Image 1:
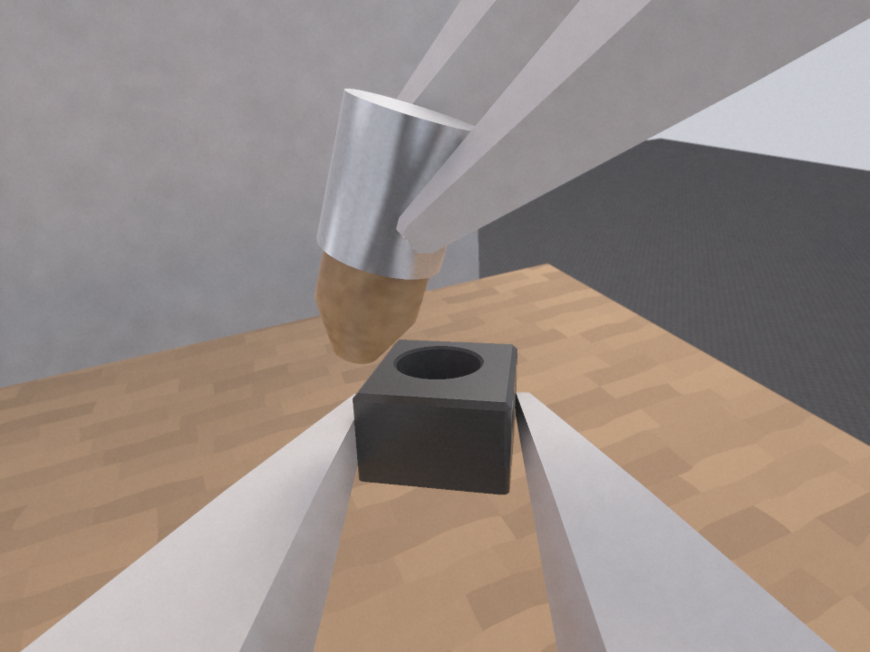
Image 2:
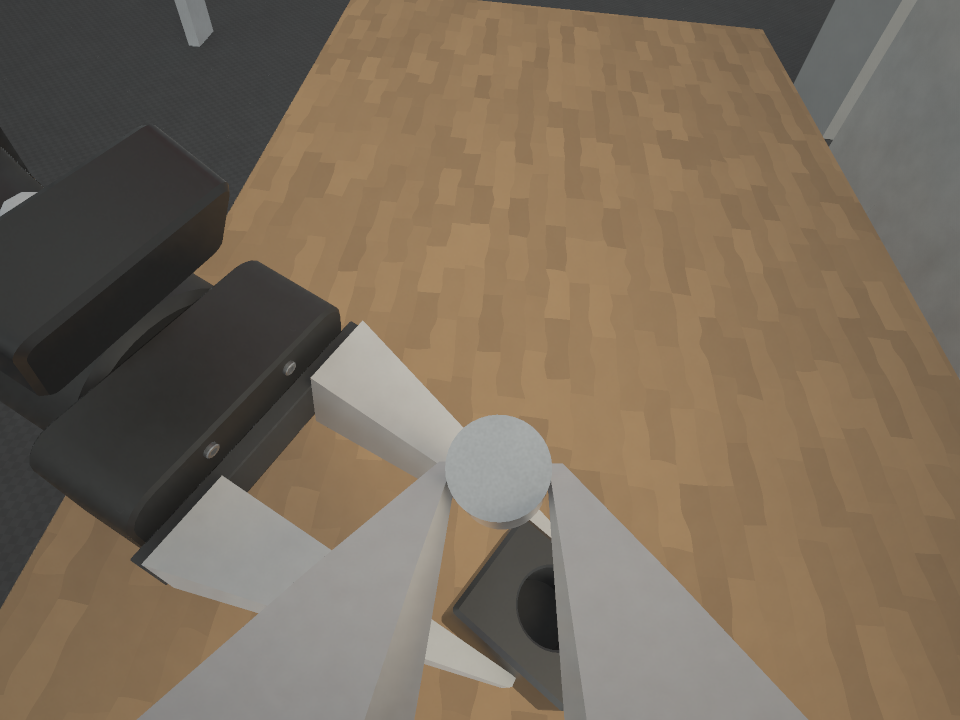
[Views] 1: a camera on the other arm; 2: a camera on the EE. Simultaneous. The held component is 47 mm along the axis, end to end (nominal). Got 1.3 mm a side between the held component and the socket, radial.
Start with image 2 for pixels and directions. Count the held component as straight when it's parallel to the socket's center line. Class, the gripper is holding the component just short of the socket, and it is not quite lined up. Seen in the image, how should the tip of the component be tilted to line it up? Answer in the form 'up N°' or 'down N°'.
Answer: down 11°

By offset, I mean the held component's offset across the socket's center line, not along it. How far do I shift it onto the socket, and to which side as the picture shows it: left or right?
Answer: 18.9 mm to the right

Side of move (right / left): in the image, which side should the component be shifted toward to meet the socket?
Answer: Right

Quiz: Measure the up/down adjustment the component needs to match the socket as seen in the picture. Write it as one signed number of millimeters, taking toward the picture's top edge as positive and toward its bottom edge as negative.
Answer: -28.7 mm

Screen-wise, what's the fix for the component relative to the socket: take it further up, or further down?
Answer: Take it further down on the screen.

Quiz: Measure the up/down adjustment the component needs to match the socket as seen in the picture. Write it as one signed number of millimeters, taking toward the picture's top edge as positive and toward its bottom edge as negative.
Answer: -28.7 mm

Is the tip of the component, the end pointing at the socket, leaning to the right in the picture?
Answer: Yes

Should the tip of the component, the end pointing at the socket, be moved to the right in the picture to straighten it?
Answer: No

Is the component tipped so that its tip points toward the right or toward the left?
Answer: Its tip points toward the right.
